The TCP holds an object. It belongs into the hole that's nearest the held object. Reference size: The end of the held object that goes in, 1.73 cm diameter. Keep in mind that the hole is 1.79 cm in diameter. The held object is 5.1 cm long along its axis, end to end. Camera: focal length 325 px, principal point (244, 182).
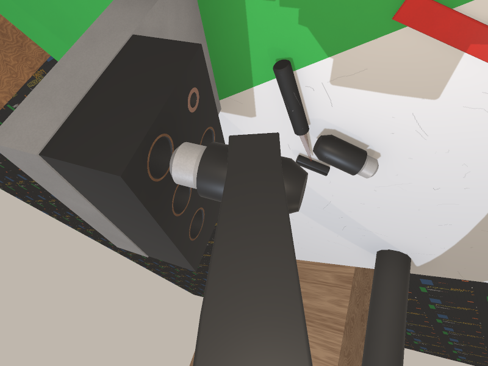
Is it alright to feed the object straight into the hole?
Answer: Yes. It's lined up and straight, so slide it straight in.
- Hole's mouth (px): (161, 157)
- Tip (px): (177, 161)
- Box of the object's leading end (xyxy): [169, 147, 184, 176]
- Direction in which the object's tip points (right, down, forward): [-0.94, -0.23, 0.25]
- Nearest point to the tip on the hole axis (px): (177, 161)
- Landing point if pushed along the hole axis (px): (161, 157)
